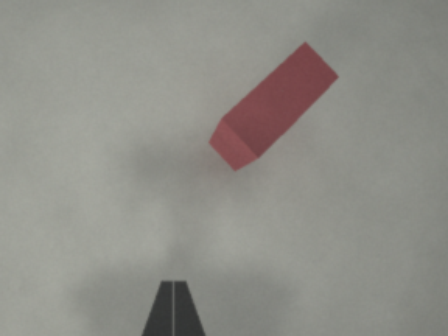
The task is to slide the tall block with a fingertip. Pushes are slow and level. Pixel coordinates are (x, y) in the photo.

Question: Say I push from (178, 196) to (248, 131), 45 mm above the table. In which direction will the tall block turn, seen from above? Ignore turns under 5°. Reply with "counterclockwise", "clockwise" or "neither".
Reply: neither
